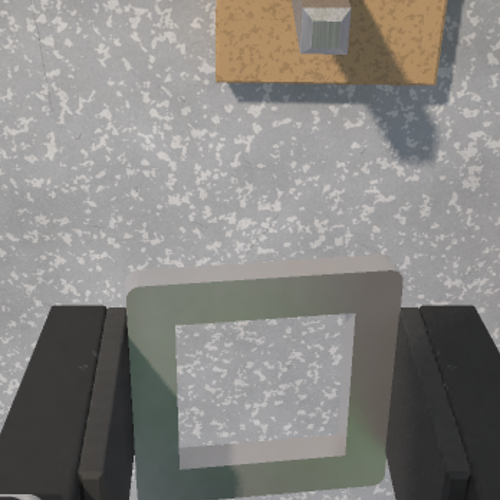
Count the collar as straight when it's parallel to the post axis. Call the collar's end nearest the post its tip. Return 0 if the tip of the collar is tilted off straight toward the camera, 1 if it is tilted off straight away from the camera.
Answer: 1
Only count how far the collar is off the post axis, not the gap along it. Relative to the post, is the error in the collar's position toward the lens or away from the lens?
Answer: Away from the lens
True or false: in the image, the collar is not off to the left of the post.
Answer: False
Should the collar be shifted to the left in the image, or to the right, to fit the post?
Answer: It should be shifted to the right.
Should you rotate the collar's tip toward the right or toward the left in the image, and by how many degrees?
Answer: Toward the right, 8°
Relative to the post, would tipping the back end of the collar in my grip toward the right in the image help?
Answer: No
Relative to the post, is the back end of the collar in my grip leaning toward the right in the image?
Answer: Yes
